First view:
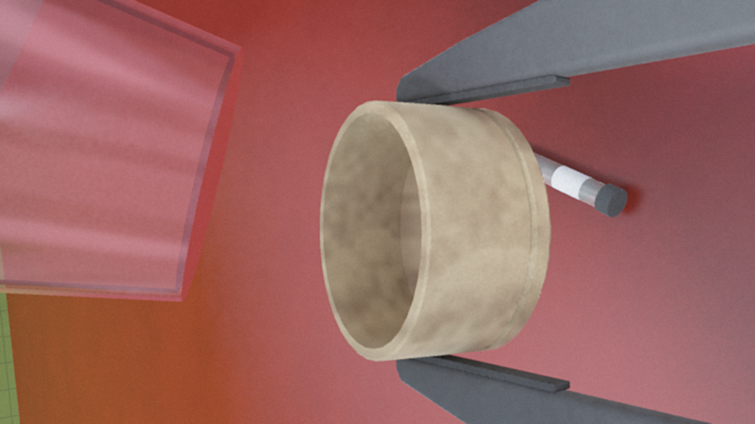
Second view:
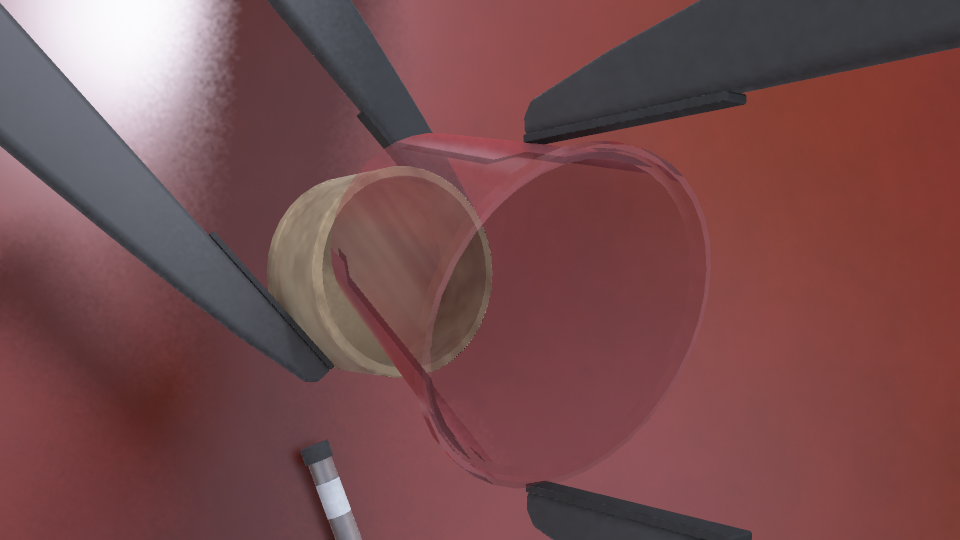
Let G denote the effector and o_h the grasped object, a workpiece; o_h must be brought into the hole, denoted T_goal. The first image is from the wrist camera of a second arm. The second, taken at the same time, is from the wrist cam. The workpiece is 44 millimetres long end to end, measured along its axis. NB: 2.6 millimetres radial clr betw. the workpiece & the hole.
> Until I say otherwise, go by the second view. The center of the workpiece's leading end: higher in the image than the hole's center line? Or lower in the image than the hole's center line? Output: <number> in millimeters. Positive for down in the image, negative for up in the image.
-7.4
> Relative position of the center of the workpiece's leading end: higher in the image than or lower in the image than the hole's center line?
Higher
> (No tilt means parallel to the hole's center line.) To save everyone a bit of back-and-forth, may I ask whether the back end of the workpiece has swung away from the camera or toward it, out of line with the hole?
Toward
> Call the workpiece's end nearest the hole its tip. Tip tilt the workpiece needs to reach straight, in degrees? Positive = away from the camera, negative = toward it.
-2°
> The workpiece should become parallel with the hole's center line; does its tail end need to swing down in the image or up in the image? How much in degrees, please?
Up, 20°
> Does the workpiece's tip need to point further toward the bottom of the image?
Yes
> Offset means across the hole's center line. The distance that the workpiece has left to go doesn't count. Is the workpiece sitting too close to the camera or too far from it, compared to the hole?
Too close
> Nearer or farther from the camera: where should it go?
farther
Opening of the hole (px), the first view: [365, 230]
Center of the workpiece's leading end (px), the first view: [213, 174]
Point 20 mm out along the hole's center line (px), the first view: [255, 231]
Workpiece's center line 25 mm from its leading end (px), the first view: [30, 131]
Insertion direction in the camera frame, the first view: [0.90, 0.00, 0.43]
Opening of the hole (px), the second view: [409, 271]
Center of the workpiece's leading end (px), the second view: [423, 233]
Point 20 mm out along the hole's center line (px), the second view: [462, 269]
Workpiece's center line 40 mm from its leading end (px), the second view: [561, 313]
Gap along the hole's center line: 30.4 mm
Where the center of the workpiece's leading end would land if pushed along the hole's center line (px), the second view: [342, 241]
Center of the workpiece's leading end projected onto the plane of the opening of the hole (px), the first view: [404, 179]
